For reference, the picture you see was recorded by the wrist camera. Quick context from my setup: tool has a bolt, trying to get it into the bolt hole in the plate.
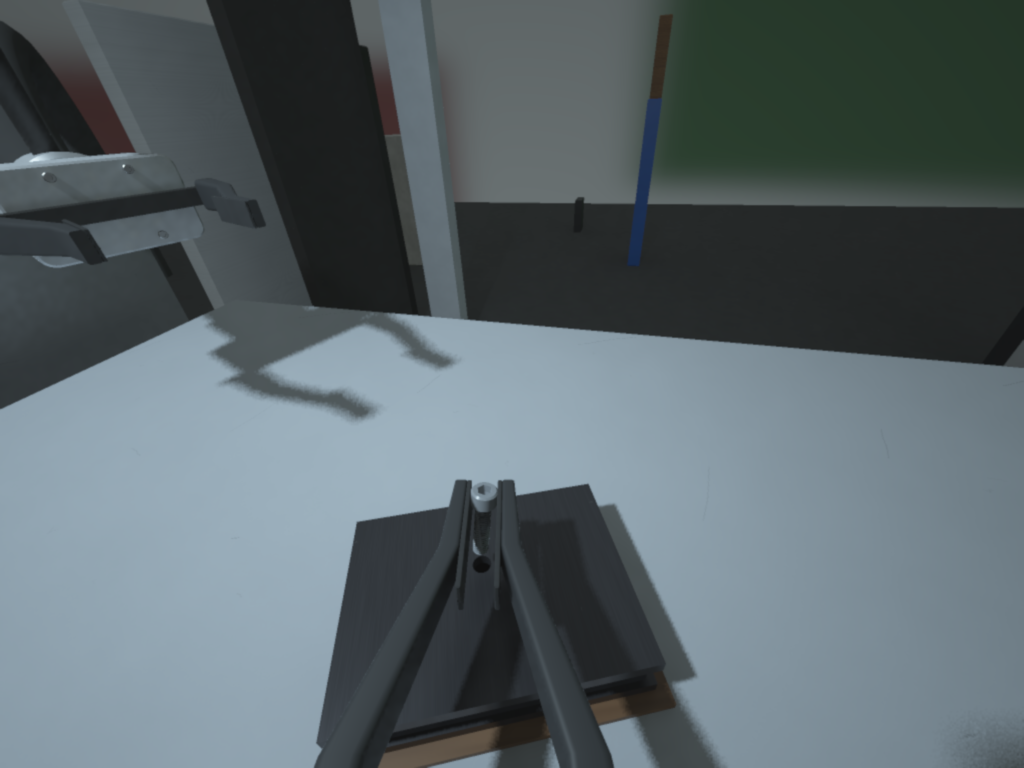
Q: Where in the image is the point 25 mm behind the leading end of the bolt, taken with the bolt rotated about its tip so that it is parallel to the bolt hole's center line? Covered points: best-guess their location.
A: (474, 504)

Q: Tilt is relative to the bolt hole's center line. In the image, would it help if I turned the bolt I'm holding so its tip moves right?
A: Yes

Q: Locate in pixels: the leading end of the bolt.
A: (480, 548)

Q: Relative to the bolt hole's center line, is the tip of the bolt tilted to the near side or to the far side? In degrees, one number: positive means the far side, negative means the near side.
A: -7

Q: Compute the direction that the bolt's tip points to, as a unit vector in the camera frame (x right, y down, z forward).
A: [-0.09, 0.89, 0.44]

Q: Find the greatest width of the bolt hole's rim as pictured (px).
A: 19 px

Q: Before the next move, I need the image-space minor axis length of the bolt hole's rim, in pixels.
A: 17 px

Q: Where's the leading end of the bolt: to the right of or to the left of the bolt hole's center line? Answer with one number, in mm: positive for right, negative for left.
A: 0.4

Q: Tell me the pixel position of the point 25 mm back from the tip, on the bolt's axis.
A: (484, 497)

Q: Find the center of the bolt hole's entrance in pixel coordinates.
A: (481, 564)

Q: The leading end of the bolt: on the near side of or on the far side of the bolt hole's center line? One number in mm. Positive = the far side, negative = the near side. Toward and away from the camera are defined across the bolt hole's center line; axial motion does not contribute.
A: 0.0

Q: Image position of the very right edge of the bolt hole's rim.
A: (491, 562)

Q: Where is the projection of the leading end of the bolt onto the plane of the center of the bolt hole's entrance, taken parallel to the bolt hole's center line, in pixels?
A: (482, 564)
